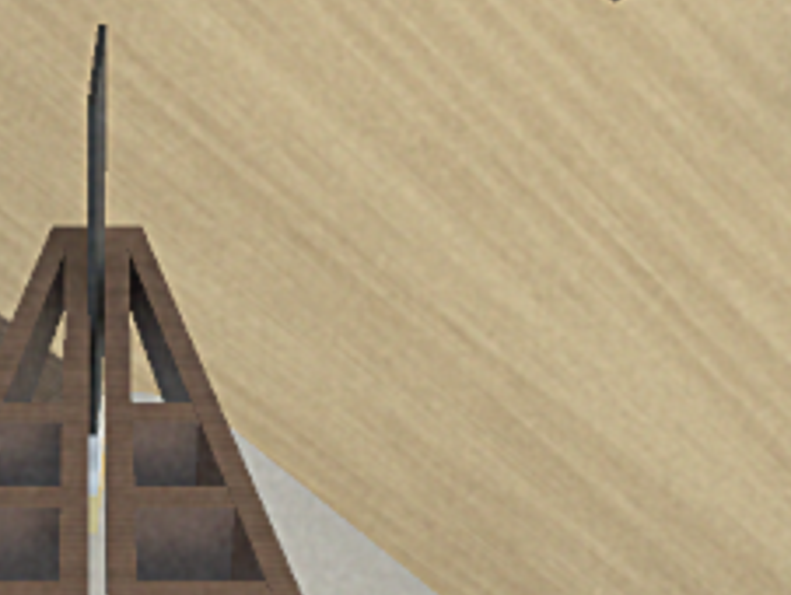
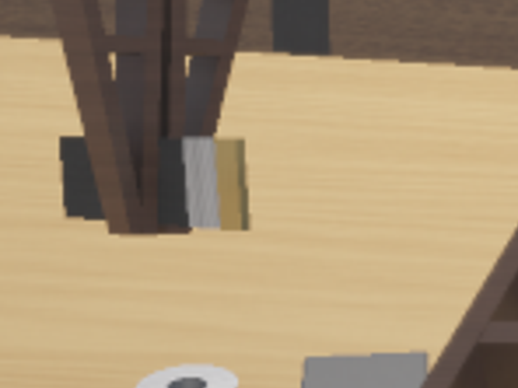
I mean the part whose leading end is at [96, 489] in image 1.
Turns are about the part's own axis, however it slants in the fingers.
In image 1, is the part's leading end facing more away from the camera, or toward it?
Away

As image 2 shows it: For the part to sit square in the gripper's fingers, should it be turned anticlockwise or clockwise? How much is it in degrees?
4° clockwise

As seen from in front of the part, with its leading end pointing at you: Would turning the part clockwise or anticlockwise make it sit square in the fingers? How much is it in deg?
4° clockwise
